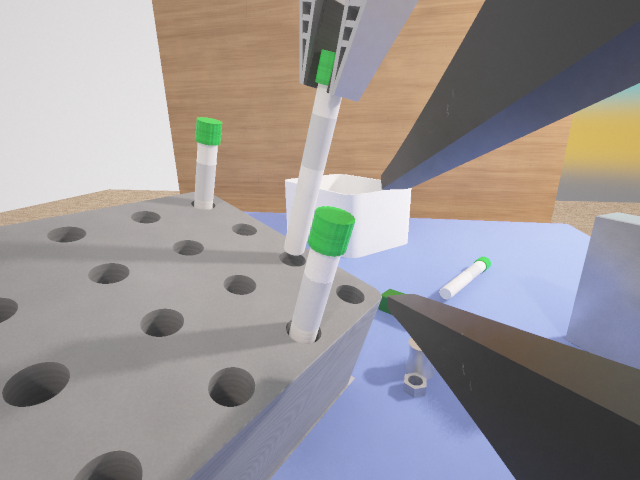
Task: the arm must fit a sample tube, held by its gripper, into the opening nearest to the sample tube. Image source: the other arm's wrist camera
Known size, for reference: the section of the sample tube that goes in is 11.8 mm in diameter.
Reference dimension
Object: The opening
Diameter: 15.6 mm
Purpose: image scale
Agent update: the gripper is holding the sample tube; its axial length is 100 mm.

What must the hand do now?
It's lined up and straight, so guide it straight in.

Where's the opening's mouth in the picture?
[292, 258]

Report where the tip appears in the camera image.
[293, 250]

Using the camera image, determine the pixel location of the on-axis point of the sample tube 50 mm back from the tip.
[313, 165]

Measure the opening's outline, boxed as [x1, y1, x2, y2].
[279, 251, 305, 266]

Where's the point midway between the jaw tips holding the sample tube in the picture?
[328, 92]

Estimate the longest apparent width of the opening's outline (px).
27 px

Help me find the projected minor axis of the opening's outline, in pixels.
14 px

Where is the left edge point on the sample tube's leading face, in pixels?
[284, 248]

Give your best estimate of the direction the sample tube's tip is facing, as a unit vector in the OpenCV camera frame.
[-0.23, 0.86, 0.45]

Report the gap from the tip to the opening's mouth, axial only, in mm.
5.7 mm

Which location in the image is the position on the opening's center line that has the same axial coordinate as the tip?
[294, 250]

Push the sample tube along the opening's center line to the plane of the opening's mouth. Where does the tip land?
[291, 258]
